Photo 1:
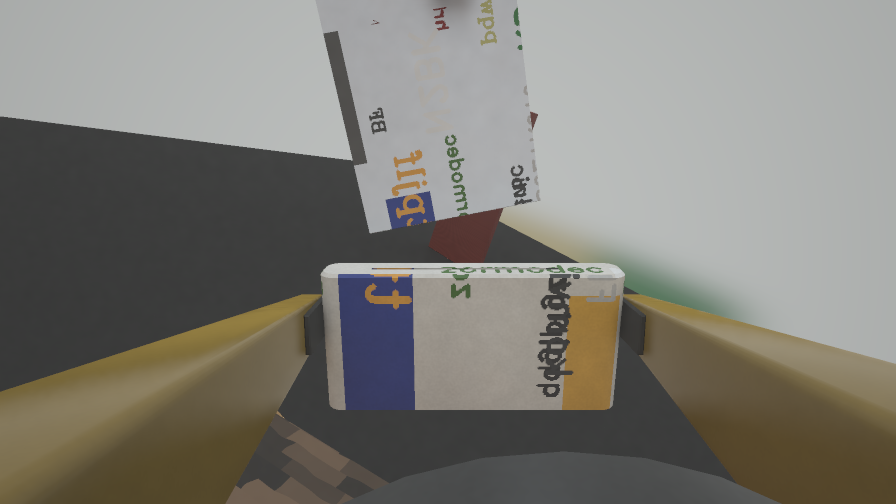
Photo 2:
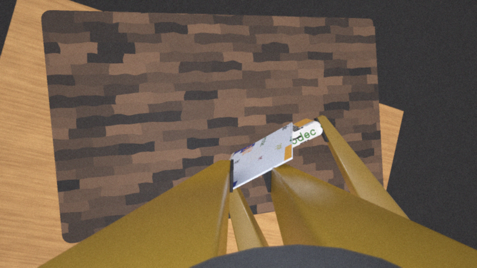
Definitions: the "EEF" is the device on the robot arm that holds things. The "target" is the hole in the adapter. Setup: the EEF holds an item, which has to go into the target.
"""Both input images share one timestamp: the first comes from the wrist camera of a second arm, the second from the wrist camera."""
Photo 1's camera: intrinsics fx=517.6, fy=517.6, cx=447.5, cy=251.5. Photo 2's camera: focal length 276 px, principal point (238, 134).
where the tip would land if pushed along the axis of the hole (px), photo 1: (455, 255)
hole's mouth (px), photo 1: (465, 268)

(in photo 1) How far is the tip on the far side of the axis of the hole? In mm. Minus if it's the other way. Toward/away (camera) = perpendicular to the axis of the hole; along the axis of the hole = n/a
13.5

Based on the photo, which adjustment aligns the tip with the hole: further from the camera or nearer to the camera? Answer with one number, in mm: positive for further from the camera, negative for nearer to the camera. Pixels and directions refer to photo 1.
-13.5

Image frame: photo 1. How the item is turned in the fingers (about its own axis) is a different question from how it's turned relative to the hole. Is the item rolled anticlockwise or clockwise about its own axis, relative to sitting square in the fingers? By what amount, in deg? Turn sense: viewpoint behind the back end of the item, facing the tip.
anticlockwise, 32.8°
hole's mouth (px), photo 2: (271, 150)
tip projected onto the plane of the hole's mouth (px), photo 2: (262, 137)
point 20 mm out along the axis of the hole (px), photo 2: (273, 154)
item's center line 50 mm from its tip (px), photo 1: (425, 46)
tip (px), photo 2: (262, 139)

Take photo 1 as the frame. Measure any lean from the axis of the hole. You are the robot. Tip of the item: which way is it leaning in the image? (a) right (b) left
a

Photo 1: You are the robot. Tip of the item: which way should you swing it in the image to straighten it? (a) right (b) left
b

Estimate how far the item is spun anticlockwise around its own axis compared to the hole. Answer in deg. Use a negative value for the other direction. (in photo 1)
5.1

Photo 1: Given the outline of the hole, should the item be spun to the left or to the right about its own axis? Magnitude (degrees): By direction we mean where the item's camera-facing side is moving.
left, 5.1°

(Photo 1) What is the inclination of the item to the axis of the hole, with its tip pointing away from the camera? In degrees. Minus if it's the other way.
3.8

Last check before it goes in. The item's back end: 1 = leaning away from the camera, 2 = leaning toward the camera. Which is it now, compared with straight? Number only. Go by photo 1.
2
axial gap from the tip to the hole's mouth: 12.6 mm
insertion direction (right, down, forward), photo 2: [0.06, -0.11, 0.99]
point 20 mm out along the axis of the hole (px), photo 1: (465, 200)
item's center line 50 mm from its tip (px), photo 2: (254, 159)
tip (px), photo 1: (455, 216)
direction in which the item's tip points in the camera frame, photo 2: [0.18, -0.24, 0.95]

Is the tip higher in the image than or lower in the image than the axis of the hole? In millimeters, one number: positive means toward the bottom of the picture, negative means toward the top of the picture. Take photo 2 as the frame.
-11.0

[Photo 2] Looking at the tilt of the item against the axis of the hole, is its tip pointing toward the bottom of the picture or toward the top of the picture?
up

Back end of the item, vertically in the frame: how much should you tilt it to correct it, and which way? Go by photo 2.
7.5°, up
